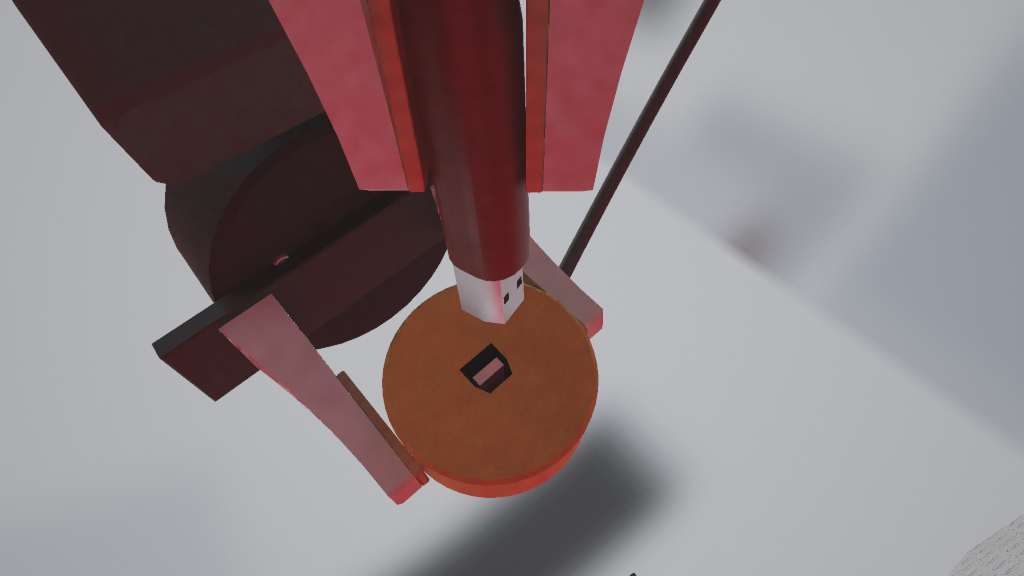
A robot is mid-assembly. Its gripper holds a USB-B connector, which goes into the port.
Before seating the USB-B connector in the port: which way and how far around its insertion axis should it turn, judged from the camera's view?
clockwise 14°
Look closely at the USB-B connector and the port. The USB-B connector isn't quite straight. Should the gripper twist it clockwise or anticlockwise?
clockwise
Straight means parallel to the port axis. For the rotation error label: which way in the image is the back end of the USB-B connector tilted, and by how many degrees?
Left, 2°
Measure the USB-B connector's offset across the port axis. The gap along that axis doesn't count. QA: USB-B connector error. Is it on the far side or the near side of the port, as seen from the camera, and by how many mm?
Far side, 1.6 mm
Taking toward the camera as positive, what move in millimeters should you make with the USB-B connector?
1.6 mm
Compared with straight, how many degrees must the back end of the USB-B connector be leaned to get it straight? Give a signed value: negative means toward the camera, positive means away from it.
-9°
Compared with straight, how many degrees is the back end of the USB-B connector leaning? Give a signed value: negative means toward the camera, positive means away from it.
+9°
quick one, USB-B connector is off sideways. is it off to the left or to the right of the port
to the right
